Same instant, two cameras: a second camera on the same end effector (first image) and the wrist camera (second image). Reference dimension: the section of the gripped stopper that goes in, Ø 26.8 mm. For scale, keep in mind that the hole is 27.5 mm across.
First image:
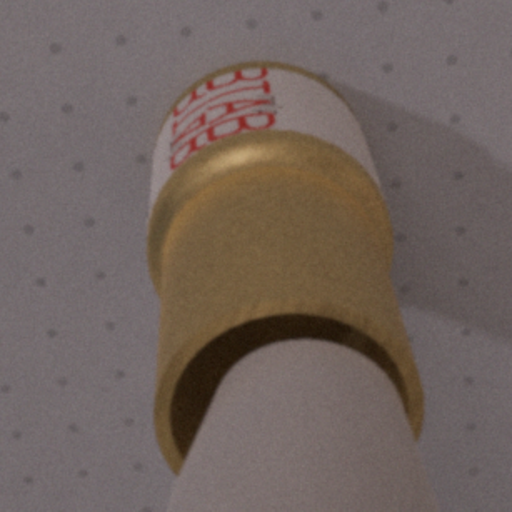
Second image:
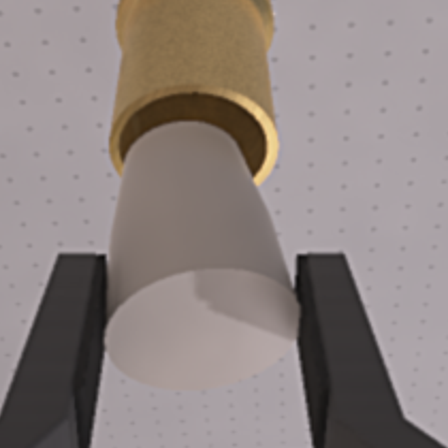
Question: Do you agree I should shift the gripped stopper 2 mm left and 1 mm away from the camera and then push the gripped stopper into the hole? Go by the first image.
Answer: Not yet. Tilt the gripped stopper's rear end 7 degrees right, pivoting on its leading end. Then make that move, and guide it straight in.
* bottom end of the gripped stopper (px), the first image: (307, 419)
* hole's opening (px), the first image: (289, 415)
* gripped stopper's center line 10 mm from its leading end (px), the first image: (305, 481)
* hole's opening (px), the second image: (193, 149)
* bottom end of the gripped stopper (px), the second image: (182, 165)
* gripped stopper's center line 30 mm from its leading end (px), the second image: (202, 314)
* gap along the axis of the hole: 3 mm
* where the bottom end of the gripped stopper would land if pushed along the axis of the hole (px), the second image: (183, 155)
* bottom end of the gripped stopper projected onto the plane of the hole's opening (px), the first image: (305, 404)
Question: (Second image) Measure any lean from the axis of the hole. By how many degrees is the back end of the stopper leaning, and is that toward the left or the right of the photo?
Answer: 7°, toward the right.
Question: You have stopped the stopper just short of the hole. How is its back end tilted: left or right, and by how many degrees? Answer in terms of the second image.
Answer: Right, 7°
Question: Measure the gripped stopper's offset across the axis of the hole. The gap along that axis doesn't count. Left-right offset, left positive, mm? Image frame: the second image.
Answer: 2 mm
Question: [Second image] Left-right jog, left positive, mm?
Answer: -2 mm
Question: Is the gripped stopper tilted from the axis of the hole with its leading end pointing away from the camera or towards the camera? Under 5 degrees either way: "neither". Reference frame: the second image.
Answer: neither
